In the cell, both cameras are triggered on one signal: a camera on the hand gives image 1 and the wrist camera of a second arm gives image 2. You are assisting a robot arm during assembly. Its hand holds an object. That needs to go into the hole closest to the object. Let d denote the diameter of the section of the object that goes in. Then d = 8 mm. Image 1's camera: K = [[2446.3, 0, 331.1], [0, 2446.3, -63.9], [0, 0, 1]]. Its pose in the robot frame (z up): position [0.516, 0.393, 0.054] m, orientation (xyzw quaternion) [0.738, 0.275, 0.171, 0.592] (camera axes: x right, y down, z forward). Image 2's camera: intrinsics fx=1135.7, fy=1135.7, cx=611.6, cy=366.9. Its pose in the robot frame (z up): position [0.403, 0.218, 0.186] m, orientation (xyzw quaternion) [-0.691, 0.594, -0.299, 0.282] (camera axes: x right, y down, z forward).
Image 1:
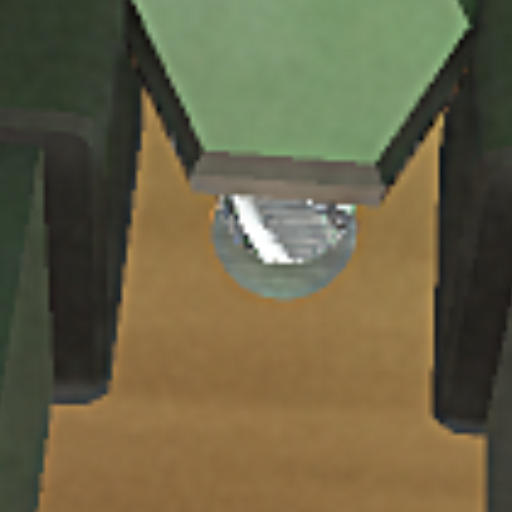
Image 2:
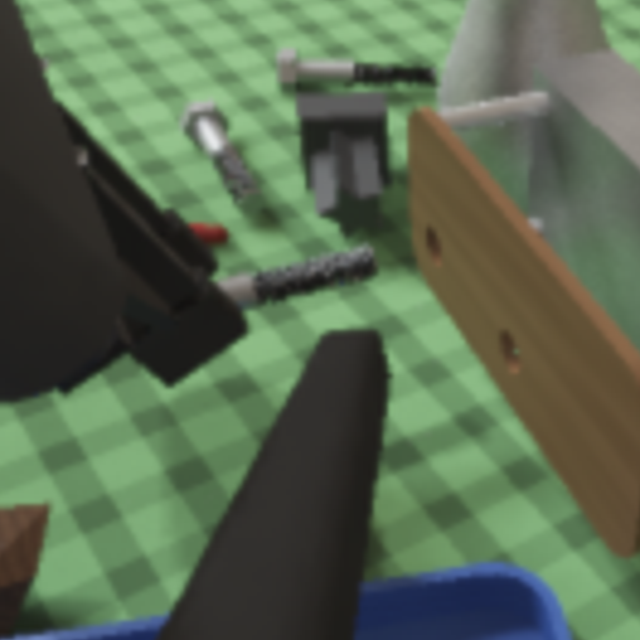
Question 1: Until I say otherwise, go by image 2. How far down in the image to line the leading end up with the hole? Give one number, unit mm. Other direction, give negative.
0.0
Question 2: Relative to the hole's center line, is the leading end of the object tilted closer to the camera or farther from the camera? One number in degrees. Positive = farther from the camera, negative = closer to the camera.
0
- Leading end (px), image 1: (286, 194)
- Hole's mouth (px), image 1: (284, 225)
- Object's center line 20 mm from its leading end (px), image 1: (291, 138)
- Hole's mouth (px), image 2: (433, 246)
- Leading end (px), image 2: (371, 261)
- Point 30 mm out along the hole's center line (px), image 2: (301, 279)
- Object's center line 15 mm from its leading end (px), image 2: (304, 278)
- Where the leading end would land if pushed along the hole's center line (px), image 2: (433, 246)
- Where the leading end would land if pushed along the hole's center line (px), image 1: (284, 225)
